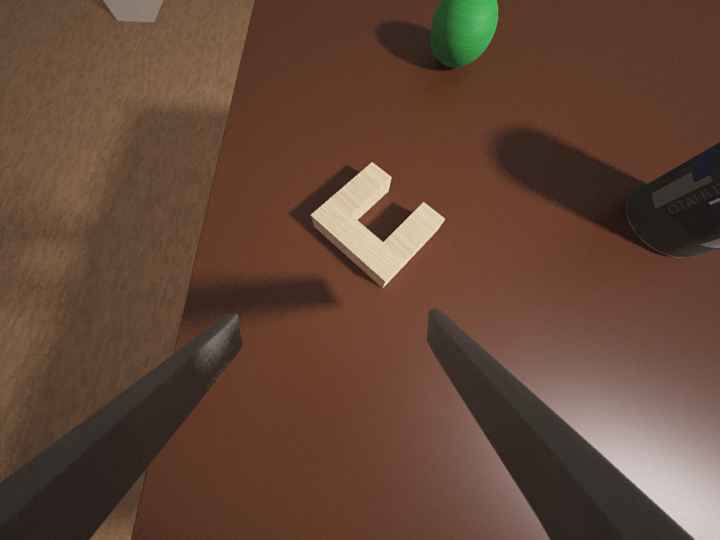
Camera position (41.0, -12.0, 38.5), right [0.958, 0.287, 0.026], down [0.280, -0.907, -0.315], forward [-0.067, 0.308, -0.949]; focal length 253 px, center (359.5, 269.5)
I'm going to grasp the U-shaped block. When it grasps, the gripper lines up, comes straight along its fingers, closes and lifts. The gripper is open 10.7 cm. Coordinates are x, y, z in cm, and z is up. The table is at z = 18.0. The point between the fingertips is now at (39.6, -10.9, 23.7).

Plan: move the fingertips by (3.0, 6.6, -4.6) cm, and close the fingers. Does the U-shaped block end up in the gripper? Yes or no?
No
